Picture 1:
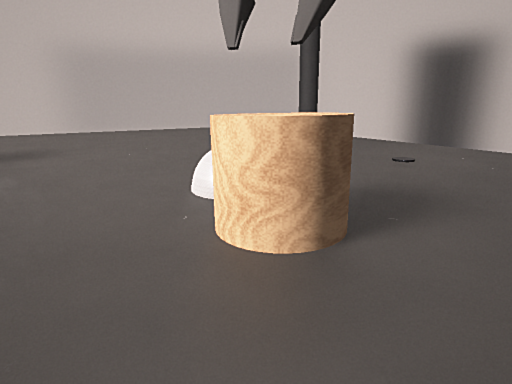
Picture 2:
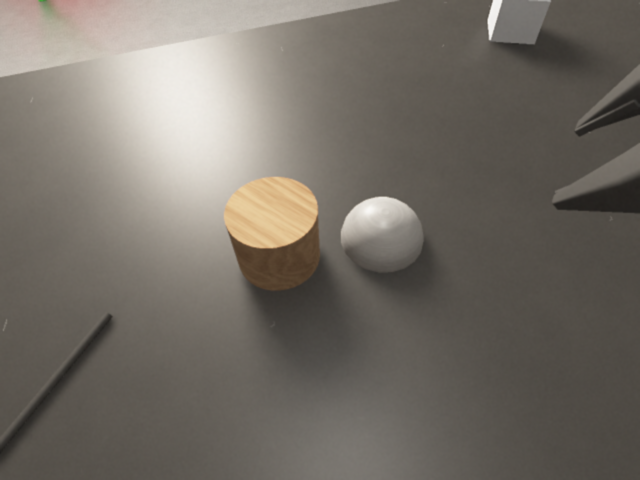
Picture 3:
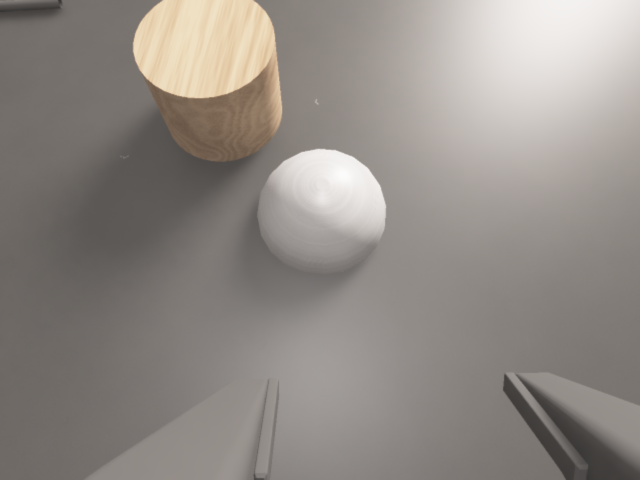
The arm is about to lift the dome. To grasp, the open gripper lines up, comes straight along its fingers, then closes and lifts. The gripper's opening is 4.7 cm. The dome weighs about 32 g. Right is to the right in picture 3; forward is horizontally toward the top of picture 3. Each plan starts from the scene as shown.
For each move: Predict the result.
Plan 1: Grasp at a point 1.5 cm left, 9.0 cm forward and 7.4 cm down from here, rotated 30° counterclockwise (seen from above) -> It slips out of the fingers as they lift.
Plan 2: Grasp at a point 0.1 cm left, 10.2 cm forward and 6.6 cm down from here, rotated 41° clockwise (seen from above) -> The fingers miss it, and close on air.
